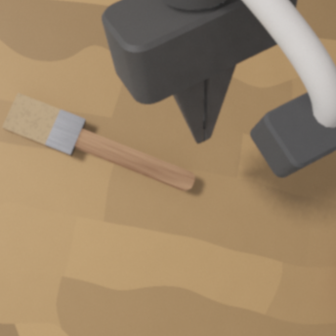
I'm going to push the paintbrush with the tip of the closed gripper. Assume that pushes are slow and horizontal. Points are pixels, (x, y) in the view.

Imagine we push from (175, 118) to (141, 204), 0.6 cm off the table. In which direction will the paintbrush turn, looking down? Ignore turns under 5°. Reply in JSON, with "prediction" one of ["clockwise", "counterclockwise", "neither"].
{"prediction": "clockwise"}
